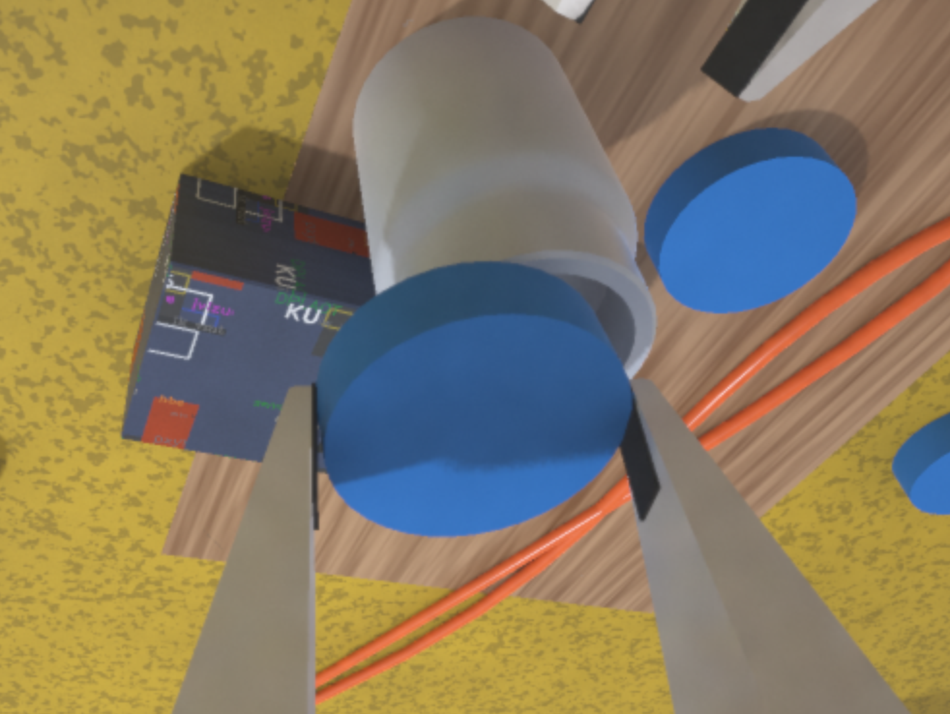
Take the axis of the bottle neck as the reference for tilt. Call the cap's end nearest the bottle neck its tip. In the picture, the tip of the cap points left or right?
left
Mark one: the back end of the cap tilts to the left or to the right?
right
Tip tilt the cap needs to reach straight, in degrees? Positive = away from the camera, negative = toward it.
-3°
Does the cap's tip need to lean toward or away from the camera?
It needs to lean toward the camera.
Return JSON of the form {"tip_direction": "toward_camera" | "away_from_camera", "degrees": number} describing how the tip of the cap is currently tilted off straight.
{"tip_direction": "away_from_camera", "degrees": 3}
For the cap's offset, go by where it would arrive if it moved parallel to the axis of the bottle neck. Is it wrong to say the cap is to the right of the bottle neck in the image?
Yes
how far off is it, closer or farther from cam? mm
closer, 4.4 mm
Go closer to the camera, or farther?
Farther.
